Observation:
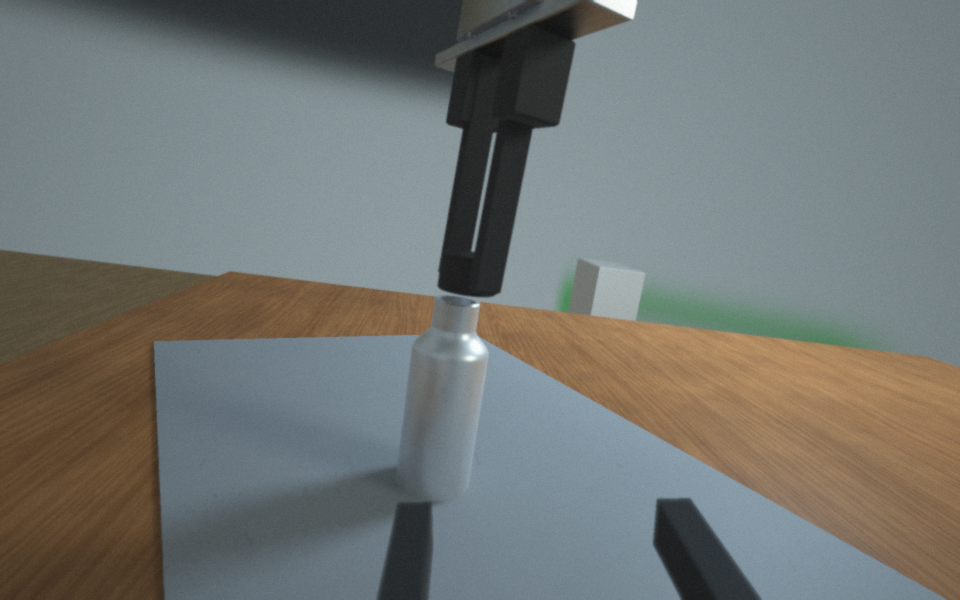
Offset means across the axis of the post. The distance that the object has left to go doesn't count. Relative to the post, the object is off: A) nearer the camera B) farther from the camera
A

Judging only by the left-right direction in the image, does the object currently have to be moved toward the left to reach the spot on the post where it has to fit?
Yes

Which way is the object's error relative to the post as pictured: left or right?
Right
